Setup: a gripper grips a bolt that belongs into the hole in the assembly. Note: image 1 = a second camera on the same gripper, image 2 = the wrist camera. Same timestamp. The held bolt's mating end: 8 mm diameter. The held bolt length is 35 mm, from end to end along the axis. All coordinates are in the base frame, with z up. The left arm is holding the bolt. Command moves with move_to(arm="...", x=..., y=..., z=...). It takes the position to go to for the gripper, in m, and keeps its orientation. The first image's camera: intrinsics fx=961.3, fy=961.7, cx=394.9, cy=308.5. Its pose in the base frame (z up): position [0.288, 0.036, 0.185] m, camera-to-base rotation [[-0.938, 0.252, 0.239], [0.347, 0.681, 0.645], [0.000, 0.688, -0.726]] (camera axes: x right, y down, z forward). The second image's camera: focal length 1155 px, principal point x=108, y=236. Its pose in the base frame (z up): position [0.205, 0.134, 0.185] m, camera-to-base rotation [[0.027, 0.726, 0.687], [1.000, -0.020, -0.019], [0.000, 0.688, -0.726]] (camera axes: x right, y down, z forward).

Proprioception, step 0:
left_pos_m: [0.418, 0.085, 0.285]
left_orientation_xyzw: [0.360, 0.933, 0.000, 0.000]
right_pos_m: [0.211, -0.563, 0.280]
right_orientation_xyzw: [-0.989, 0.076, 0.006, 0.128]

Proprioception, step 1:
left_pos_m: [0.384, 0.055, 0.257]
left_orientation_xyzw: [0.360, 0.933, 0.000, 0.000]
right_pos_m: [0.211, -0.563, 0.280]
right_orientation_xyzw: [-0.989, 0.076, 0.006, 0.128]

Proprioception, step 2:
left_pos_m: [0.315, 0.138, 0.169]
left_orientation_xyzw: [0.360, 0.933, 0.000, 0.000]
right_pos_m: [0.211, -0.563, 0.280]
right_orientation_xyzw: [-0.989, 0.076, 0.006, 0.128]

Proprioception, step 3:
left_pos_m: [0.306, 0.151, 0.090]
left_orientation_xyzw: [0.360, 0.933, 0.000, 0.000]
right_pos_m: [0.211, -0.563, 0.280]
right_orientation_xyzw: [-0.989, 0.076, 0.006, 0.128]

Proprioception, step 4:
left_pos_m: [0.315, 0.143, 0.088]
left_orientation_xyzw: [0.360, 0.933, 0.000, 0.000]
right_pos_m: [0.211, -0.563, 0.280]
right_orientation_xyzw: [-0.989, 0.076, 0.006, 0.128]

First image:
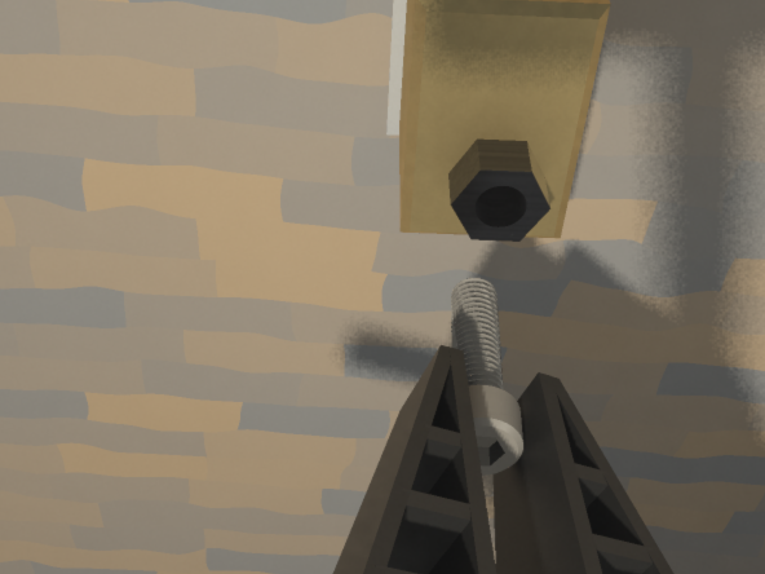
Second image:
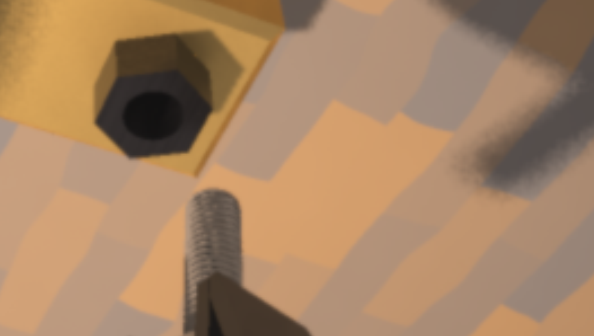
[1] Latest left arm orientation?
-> [0.360, 0.933, 0.000, 0.000]
